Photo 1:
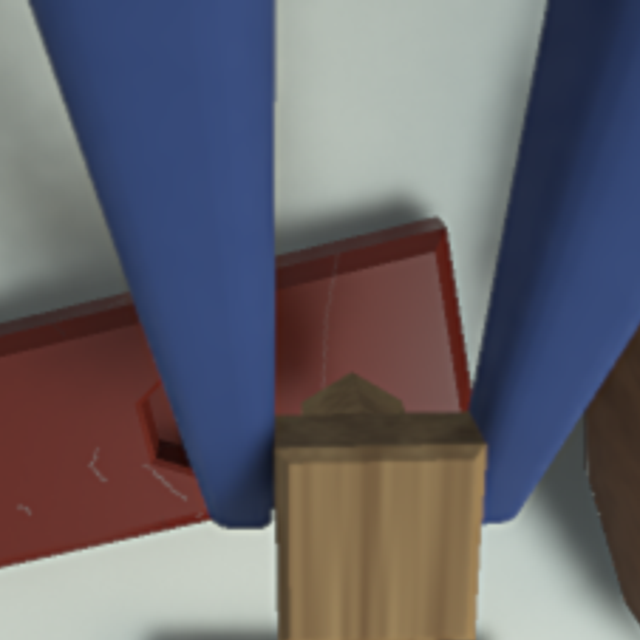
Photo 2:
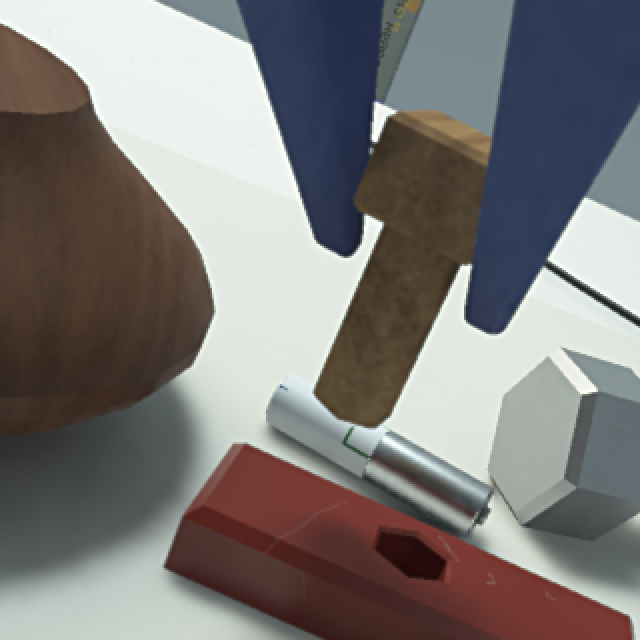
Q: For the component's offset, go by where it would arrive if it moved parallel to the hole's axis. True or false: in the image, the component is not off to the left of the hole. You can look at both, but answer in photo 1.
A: True
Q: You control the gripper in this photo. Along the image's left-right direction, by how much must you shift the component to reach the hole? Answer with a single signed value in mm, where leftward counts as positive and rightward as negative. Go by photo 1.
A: +17 mm
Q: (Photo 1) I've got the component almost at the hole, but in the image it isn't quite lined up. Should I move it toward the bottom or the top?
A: bottom
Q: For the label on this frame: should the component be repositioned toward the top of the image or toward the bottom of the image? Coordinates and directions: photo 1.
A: Bottom
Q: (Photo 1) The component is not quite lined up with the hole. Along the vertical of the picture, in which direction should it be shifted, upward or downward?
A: Downward
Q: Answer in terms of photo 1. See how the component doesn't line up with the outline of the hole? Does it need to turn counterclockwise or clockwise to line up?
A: counterclockwise
